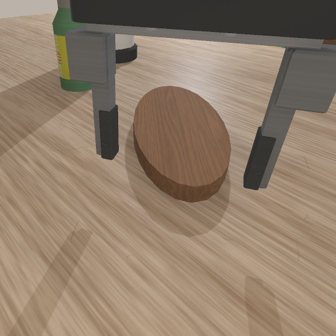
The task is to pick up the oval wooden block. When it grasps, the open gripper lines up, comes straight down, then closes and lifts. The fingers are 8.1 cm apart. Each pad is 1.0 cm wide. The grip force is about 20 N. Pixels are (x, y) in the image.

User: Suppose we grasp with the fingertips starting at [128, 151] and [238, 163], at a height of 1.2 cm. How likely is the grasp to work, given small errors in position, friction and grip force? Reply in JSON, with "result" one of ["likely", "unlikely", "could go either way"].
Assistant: {"result": "could go either way"}
